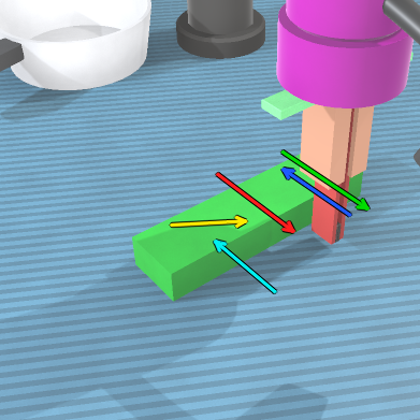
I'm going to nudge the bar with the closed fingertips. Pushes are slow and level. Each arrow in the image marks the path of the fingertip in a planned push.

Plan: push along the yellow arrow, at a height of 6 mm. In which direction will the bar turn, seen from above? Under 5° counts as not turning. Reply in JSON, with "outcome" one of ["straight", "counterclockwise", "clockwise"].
{"outcome": "counterclockwise"}
